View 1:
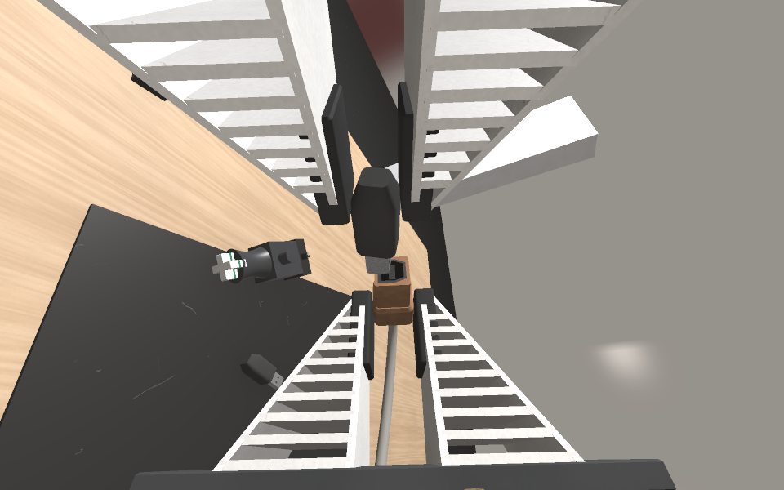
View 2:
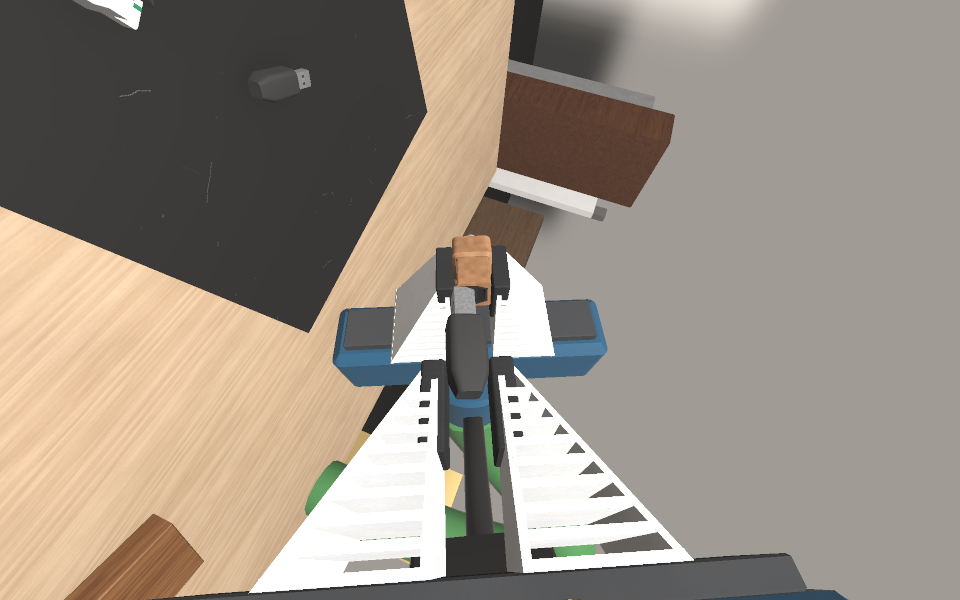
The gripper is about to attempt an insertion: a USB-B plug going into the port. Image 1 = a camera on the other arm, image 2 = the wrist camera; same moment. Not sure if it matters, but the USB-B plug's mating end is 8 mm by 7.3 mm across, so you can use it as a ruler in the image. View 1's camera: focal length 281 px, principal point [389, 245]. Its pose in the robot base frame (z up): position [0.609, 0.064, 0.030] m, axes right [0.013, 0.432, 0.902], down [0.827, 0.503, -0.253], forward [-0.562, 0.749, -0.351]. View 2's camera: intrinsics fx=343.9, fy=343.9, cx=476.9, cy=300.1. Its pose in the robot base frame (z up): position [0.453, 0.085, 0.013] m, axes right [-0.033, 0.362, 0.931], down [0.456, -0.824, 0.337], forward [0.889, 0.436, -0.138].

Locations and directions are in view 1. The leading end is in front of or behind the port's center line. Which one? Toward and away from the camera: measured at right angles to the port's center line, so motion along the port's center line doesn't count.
Behind

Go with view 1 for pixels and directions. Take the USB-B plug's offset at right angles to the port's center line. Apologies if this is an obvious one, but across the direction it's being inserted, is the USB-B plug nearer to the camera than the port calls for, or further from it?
further

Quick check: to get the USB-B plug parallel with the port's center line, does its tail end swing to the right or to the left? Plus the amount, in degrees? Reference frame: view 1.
1° left

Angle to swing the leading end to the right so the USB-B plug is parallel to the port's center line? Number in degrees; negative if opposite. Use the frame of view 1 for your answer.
1

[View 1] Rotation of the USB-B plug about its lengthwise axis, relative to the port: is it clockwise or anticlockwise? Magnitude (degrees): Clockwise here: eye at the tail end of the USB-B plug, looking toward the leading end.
11° clockwise

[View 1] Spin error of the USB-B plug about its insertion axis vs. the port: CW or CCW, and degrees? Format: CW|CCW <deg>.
CW 11

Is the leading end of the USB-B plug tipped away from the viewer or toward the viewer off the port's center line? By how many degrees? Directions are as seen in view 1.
5° away

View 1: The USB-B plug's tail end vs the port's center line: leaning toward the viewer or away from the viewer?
Toward

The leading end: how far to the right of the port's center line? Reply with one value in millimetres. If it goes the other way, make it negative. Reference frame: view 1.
-4.1

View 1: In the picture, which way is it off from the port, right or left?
left

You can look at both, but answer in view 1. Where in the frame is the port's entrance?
[391, 270]

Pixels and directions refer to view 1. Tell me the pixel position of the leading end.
[379, 265]

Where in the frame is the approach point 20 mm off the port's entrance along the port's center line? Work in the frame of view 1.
[390, 226]

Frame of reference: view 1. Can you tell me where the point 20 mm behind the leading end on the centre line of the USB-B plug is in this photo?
[377, 224]

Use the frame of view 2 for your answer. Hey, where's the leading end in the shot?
[462, 293]

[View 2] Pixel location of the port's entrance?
[474, 295]

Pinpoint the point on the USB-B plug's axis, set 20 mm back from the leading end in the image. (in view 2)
[465, 344]

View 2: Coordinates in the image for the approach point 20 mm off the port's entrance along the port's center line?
[477, 343]

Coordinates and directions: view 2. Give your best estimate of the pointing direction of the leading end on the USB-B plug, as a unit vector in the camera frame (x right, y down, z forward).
[-0.08, -0.84, 0.54]

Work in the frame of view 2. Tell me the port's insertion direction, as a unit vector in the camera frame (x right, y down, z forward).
[-0.06, -0.79, 0.61]

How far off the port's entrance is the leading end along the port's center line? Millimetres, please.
0.5 mm

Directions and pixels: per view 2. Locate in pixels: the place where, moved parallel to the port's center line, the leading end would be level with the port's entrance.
[462, 291]

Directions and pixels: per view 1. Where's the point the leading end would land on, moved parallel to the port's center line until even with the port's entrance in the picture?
[379, 266]
